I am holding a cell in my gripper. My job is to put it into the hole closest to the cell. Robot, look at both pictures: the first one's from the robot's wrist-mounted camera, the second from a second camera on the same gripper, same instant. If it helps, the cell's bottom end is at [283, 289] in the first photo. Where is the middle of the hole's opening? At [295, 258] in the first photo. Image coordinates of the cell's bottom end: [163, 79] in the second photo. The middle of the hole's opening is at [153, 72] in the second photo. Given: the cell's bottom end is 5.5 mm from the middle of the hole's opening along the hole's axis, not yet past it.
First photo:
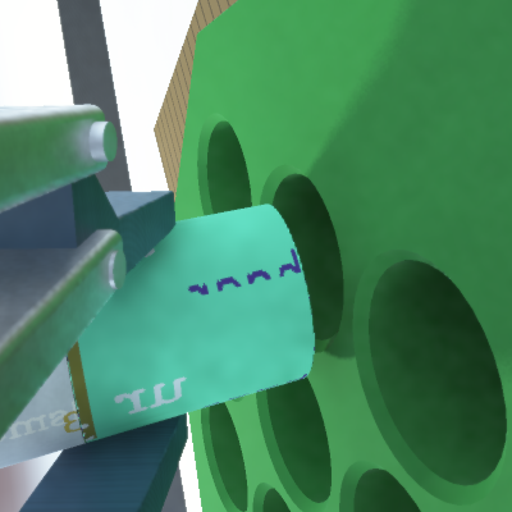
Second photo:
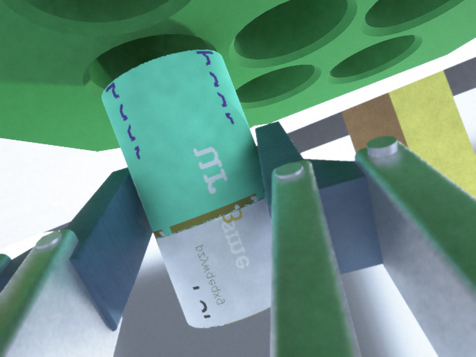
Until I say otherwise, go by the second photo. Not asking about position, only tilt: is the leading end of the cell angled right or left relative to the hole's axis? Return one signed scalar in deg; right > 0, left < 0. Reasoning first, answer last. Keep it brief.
Leading end at [163, 79]
50 mm back along its center line: [231, 257]
If it were straight, that would be at [215, 265]
The difference has a component of 18.4 px right
At about 3.95 px/mm, that's 18.4 / 3.95 = 4.7 mm
Its rear end leans asin(4.7 / 50) = 5° that way, so its leading end points left
Answer: -5
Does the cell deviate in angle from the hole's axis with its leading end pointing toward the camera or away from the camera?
Toward
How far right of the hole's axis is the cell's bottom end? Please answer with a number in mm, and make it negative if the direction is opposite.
2.2
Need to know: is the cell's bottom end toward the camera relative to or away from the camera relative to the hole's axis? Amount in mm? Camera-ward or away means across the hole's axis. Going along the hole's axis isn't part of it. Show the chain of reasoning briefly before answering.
The second photo: leading end at [163, 79], hole at [153, 72]
The first photo: leading end at [283, 289], hole at [295, 258]
Let g be the gap along the axis, d the offset away from the second photo's camera, and s the offset to the right in the second photo
s ≈ 2.2 mm
In the second photo it looks 2.3 mm out along the axis: 0.9 g + 0.43 d = 2.3
In the first photo it looks 5.2 mm across the axis (down is positive): -0.55 d + 0.84 s = 5.2
Solving: g = 5.5 mm, d = -6.1 mm
Answer: Toward, 6.1 mm
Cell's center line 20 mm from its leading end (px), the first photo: [177, 315]
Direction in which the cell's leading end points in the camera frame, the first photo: [0.91, -0.16, 0.37]
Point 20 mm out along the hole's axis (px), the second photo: [171, 139]
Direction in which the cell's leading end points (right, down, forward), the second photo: [-0.36, -0.93, 0.00]
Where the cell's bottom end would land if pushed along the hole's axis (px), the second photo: [158, 60]
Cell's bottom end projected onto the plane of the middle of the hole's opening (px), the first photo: [309, 283]
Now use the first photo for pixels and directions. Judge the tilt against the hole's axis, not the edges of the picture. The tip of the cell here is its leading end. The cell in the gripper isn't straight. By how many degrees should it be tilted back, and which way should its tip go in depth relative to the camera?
8°, tip away from the camera
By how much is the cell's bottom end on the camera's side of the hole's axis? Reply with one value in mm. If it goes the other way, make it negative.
3.9
